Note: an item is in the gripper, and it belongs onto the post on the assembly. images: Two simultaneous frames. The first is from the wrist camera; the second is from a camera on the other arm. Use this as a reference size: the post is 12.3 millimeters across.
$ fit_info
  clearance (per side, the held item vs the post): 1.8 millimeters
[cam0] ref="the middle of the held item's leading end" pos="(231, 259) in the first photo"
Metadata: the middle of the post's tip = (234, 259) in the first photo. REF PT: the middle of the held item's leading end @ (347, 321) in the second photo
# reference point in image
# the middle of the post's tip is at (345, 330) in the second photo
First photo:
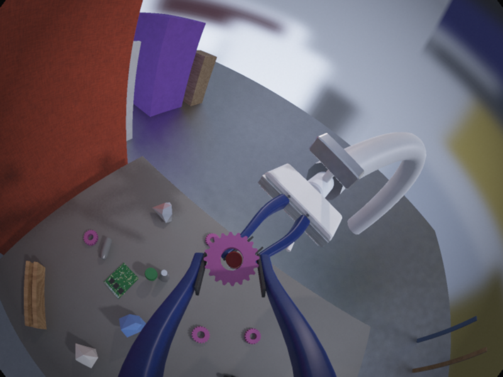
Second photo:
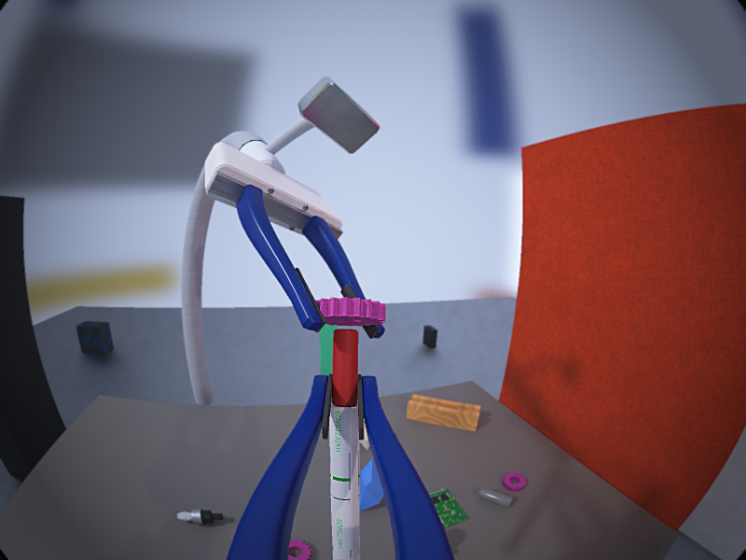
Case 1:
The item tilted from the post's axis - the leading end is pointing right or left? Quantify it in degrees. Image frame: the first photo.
Right, 0.1 degrees
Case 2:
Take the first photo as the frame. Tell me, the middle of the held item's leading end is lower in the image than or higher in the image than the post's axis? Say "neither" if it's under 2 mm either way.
neither
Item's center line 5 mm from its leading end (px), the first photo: (231, 259)
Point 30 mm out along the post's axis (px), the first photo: (233, 255)
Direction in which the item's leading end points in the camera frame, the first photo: [-0.07, 0.42, 0.90]
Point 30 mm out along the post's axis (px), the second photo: (347, 271)
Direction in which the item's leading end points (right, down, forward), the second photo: [-0.01, 0.96, -0.28]
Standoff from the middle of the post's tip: 4.3 mm
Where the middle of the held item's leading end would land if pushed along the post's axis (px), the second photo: (347, 330)
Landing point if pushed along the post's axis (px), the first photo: (231, 260)
